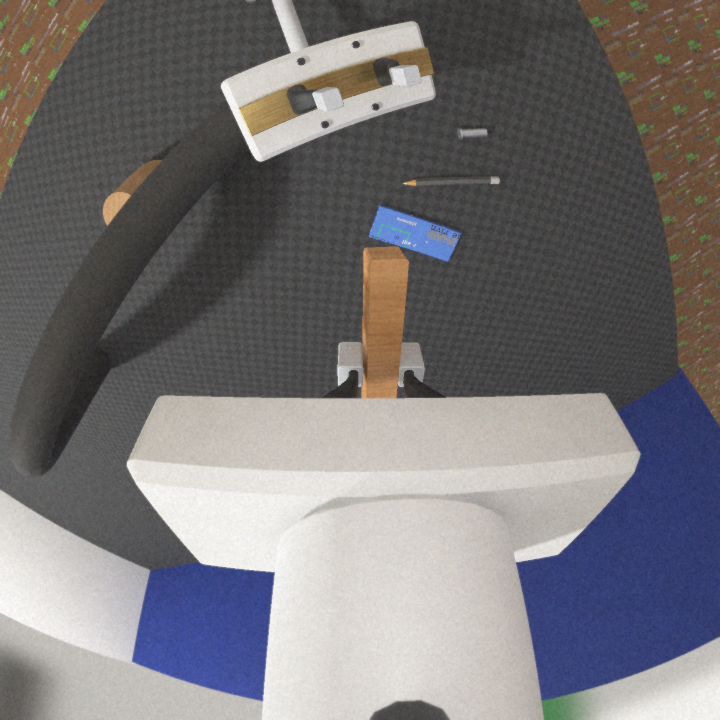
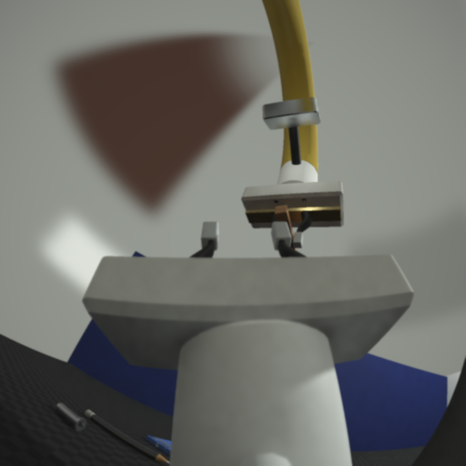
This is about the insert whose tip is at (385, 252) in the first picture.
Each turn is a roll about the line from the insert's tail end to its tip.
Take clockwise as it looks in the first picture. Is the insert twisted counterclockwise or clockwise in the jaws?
counterclockwise

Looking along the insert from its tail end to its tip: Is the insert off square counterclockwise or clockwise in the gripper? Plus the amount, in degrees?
clockwise, 8°

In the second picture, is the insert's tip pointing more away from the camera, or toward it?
toward
